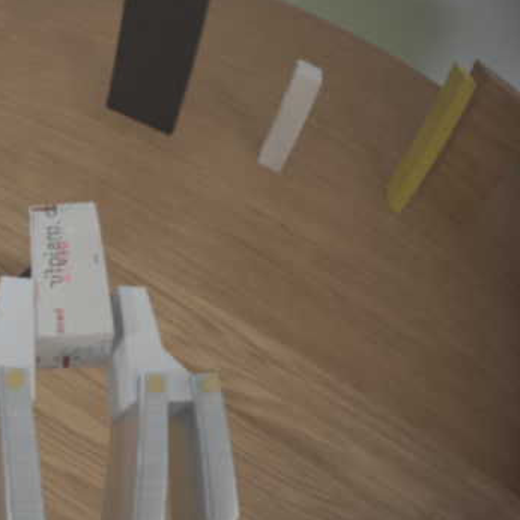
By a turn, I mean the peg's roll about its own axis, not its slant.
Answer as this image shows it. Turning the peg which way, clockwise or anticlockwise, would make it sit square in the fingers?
Clockwise
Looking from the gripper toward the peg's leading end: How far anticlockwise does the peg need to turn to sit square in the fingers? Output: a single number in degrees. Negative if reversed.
-13.8
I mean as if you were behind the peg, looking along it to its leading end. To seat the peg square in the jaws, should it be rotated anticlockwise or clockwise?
Clockwise
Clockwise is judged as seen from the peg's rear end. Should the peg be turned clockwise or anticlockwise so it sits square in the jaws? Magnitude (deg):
13.8° clockwise
